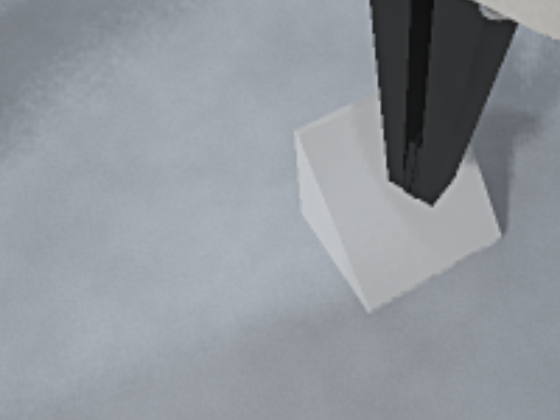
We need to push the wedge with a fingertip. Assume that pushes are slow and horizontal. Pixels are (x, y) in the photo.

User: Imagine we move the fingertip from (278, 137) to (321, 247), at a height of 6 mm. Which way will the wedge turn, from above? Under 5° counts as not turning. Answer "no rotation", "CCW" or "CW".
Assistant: CCW
